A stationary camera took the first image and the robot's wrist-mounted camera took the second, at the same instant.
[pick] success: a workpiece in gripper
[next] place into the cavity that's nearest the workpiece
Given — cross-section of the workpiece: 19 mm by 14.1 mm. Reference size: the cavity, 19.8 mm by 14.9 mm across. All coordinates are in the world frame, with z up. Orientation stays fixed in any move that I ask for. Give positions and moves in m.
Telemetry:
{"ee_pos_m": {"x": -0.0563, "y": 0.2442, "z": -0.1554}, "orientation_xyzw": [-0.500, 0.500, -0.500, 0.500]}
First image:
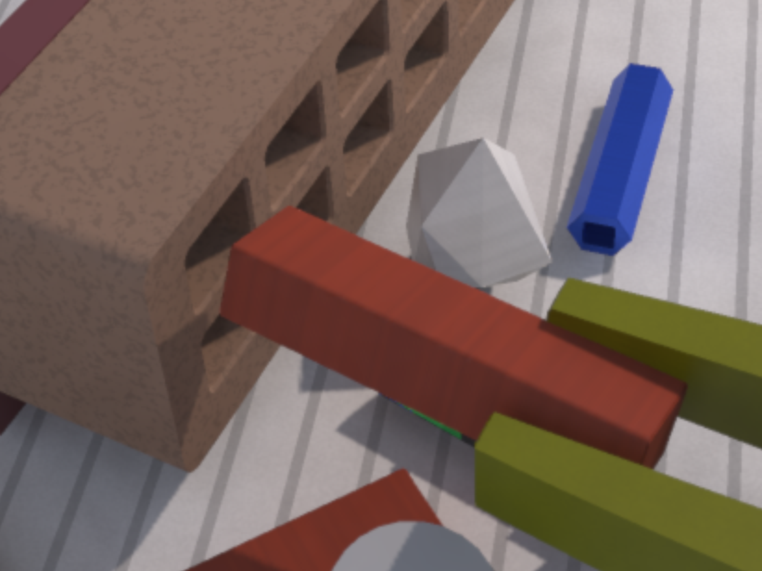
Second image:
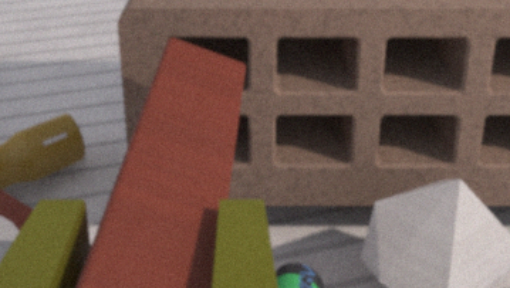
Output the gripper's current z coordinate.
-0.1554 m
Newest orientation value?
[-0.500, 0.500, -0.500, 0.500]
